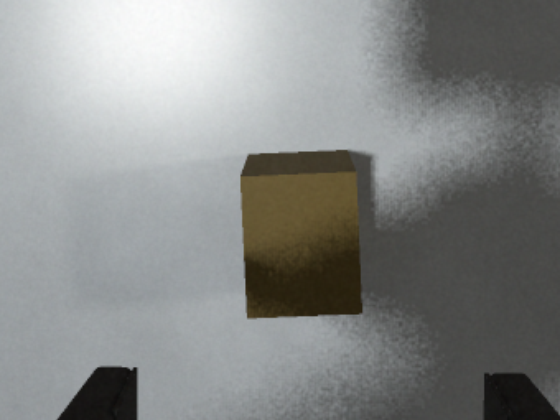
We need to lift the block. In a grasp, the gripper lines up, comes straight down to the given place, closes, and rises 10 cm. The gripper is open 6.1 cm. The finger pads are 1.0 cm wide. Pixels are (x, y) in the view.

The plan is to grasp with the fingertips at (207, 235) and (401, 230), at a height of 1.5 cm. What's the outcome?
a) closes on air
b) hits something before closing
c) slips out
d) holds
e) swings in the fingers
d
